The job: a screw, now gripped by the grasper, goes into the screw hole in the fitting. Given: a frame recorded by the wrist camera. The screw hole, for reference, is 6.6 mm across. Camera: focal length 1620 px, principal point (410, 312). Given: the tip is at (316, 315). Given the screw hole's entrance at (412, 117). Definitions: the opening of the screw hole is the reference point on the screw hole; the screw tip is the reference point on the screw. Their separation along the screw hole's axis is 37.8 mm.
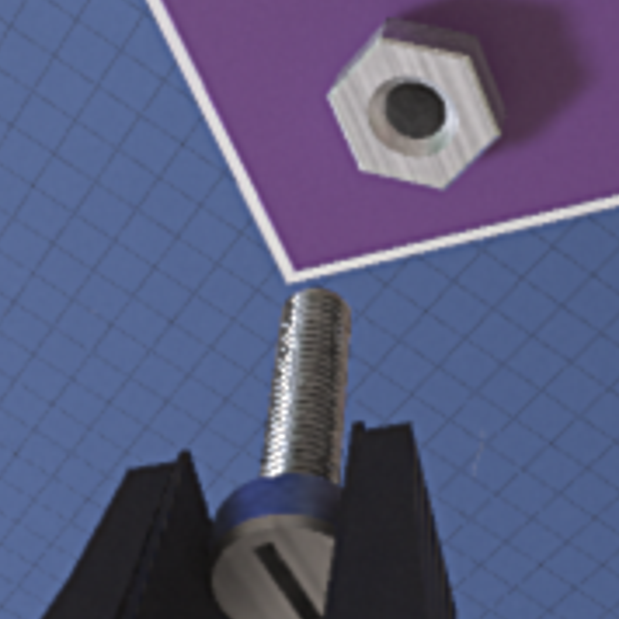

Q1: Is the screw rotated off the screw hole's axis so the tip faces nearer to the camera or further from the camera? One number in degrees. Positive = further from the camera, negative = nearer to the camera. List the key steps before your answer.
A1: Tip at (316, 315)
30 mm back along its center line: (291, 562)
If it were straight, that would be at (211, 564)
The difference has a component of 26.4 px nearer to the camera
At about 10.24 px/mm, that's 26.4 / 10.24 = 2.6 mm
Its rear end leans asin(2.6 / 30) = 5° that way, so its tip points further from the camera
Answer: 5
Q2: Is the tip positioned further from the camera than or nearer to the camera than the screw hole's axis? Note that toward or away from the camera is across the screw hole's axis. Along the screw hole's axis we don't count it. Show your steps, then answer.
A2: Tip at (316, 315), screw hole at (412, 117)
Gap along the axis ≈ 37.8 mm
Pushed straight in, it lands at (405, 105)
Its miss has a component of 8.0 px nearer to the camera
Scale that way ≈ 8.55 px/mm
Offset = 8.0 / 8.55 = 0.9 mm
Answer: nearer
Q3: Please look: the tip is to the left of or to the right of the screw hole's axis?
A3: left
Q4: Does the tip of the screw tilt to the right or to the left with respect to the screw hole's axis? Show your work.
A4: Tip at (316, 315)
30 mm back along its center line: (291, 562)
If it were straight, that would be at (211, 564)
The difference has a component of 72.7 px to the right
At about 14.72 px/mm, that's 72.7 / 14.72 = 4.9 mm
Its rear end leans asin(4.9 / 30) = 9° that way, so its tip points to the left
Answer: left
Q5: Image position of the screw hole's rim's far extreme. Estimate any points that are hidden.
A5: (401, 142)
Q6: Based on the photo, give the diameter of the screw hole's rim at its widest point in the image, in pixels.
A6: 65 px
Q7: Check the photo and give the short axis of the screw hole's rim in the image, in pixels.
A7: 56 px
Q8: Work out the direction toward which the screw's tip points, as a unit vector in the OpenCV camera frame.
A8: [0.01, -0.56, 0.83]
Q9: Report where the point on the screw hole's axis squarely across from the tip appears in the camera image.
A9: (325, 328)
